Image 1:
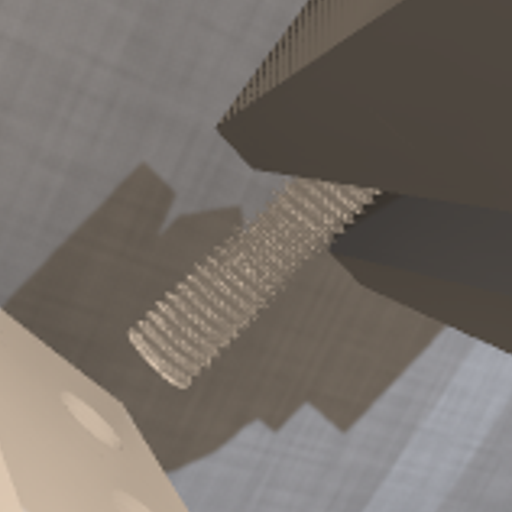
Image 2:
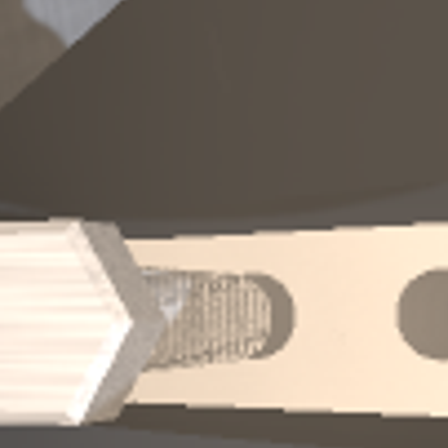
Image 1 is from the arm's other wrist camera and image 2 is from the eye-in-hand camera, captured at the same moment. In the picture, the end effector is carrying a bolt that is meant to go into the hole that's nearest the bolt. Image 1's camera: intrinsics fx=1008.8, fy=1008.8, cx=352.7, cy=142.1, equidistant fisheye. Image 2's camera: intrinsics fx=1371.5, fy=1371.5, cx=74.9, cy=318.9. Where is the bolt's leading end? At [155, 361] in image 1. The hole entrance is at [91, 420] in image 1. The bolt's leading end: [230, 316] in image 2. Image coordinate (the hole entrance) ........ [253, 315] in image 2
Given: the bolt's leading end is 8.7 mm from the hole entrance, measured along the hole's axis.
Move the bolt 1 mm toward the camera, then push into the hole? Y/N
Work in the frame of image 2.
No. That move goes the wrong way. Tilt the bolt's tail end 3.1° away from the camera, pivoting on its leading end. Move the bolt 1 mm away from the camera. Then guide it straight in.
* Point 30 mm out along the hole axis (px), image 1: [304, 194]
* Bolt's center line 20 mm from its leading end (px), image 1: [304, 213]
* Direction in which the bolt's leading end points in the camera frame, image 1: [-0.71, 0.70, -0.12]
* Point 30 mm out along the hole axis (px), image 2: [118, 322]
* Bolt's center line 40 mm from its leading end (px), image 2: [35, 322]
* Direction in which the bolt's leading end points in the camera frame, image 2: [0.41, -0.01, 0.91]
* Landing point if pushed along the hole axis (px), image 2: [263, 315]
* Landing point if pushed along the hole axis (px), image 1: [94, 425]

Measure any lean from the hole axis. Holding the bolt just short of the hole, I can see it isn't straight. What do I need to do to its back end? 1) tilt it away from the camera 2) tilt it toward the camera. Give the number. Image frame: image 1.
1

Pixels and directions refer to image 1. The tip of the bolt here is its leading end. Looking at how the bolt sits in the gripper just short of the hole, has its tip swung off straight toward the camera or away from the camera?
Its tip has swung 2.4° away from the camera.
